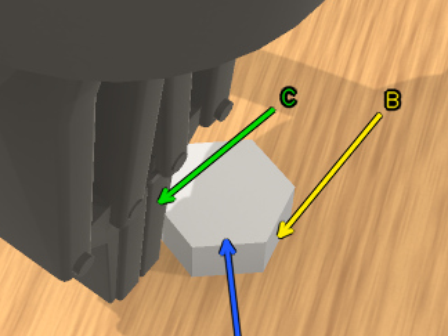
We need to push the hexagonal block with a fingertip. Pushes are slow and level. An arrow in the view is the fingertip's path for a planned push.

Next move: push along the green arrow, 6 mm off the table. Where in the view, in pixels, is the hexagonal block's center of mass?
[222, 207]

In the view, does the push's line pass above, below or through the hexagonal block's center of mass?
Above it

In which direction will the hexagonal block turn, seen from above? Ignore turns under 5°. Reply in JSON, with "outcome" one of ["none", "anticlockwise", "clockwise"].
{"outcome": "anticlockwise"}
